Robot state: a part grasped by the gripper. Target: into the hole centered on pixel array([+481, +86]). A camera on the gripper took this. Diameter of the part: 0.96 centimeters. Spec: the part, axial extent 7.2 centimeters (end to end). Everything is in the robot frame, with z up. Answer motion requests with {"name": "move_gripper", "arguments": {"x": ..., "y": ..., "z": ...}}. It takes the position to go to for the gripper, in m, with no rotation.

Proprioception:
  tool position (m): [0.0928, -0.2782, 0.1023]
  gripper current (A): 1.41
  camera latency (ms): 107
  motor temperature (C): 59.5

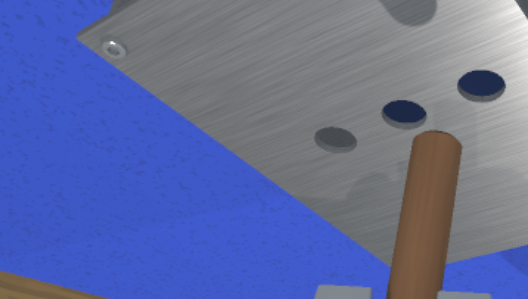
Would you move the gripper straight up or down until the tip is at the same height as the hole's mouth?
{"name": "move_gripper", "arguments": {"x": 0.0928, "y": -0.2782, "z": 0.0829}}
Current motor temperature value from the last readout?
59.5 C
